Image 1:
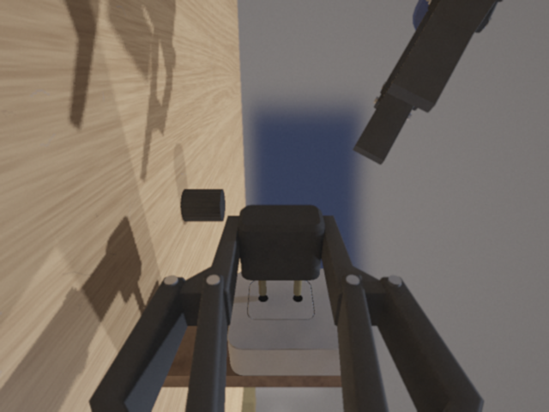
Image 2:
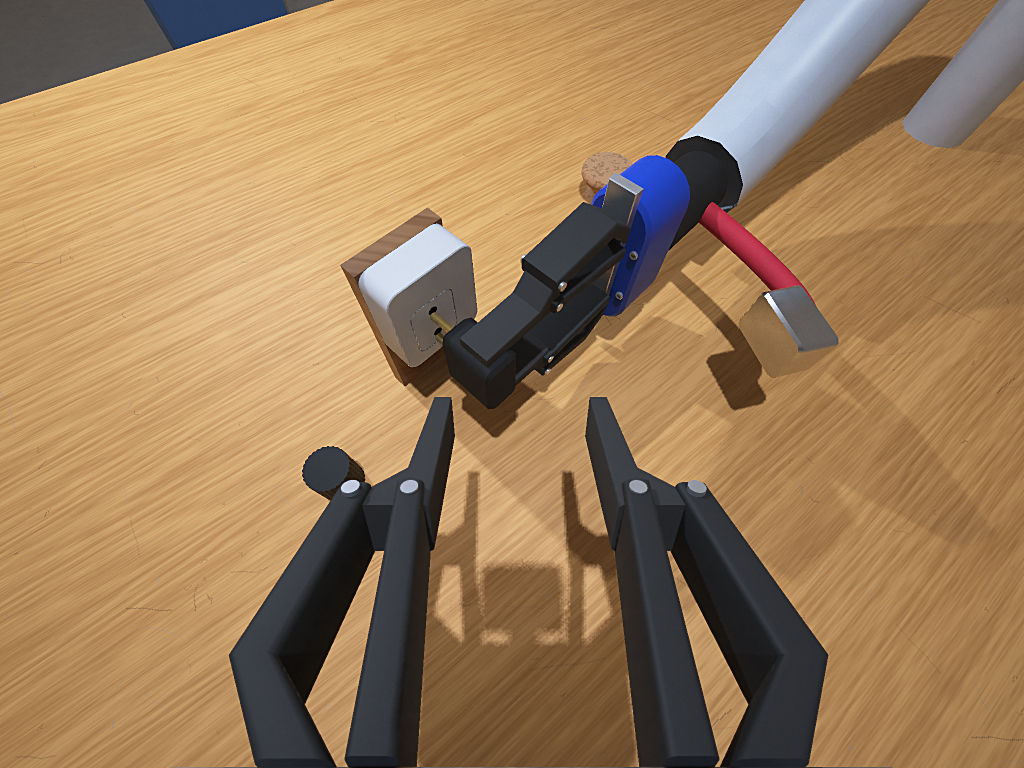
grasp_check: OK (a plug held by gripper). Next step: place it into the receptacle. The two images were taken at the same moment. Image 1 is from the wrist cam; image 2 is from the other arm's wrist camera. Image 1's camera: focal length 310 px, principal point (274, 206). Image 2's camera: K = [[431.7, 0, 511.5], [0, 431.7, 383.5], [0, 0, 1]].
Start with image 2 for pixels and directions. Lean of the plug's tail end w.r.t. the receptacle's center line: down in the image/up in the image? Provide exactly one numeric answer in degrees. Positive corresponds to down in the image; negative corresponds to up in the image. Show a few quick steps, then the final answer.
Tip at (435, 325)
50 mm back along its center line: (501, 382)
If it were straight, that would be at (501, 382)
The difference has a component of 0.0 px up in the image
At about 1.98 px/mm, that's 0.0 / 1.98 = 0.0 mm
Its tail end leans asin(0.0 / 50) = 0° that way
=> 0
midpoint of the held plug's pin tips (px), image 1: (279, 293)
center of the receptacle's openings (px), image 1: (280, 298)
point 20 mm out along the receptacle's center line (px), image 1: (280, 271)
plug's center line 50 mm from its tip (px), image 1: (280, 218)
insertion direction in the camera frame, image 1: [0.00, 0.85, 0.53]
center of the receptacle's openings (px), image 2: (435, 321)
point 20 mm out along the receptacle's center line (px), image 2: (460, 343)
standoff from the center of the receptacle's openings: 1.8 mm
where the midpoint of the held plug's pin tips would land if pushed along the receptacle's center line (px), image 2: (433, 323)
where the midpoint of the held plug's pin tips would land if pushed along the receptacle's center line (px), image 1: (279, 295)
